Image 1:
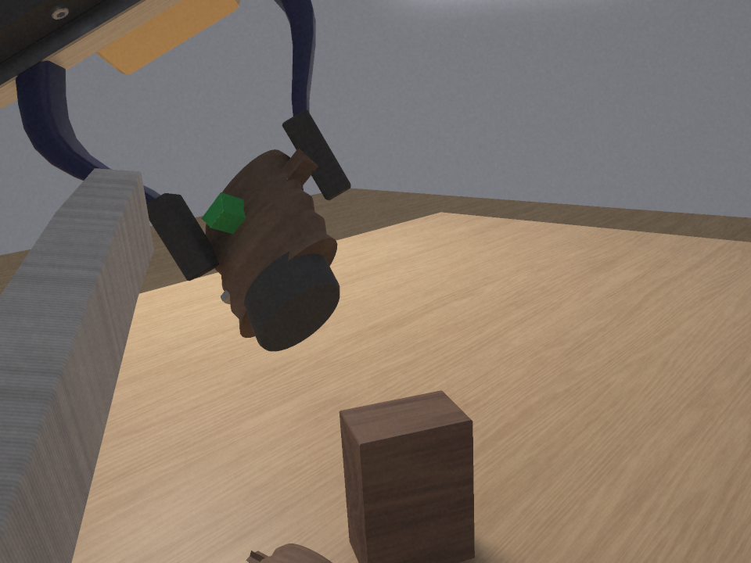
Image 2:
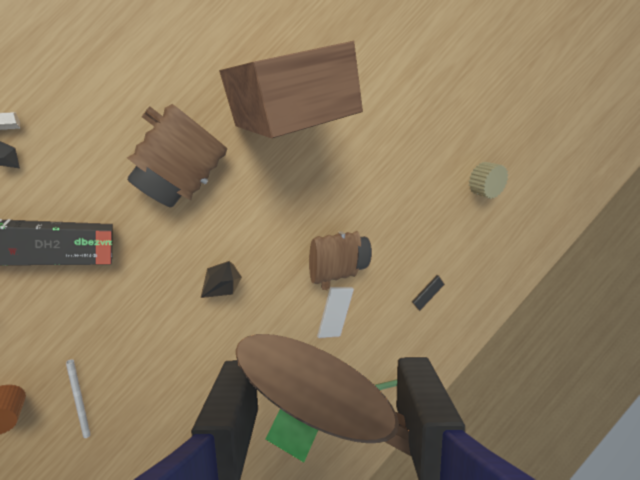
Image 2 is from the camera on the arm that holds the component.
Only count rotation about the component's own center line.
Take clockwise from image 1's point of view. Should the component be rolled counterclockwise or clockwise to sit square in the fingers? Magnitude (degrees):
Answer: 27.4° clockwise
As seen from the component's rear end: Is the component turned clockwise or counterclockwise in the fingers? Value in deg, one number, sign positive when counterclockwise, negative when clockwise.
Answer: -27.4
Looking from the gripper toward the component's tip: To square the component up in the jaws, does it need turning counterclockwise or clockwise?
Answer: counterclockwise
